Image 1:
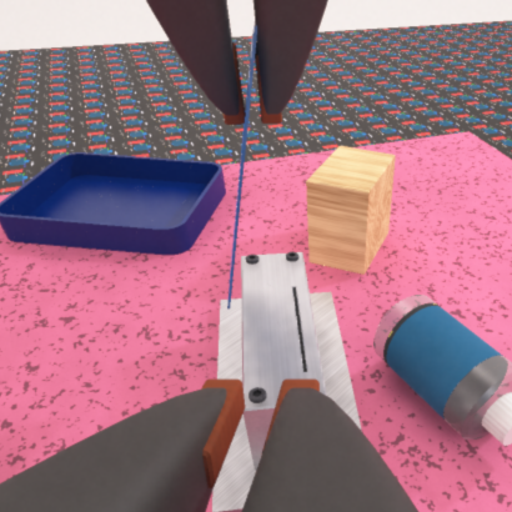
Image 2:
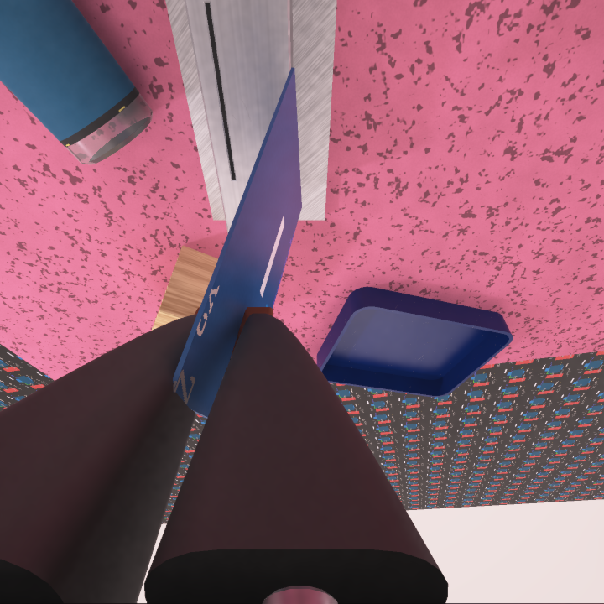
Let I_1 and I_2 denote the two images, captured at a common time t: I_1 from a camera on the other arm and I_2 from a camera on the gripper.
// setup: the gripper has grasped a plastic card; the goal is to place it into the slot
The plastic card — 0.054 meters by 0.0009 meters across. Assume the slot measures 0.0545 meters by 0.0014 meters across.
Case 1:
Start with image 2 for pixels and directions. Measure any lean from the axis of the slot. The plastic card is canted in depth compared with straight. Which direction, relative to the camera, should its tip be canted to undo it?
Away from the camera
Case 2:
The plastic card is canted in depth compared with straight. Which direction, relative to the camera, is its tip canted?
Toward the camera
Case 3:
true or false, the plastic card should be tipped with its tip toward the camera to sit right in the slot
false
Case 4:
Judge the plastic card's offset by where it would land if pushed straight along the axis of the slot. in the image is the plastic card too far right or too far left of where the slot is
too far right
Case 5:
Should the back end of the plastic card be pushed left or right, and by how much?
Right, 8°
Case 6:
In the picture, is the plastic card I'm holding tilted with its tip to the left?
No
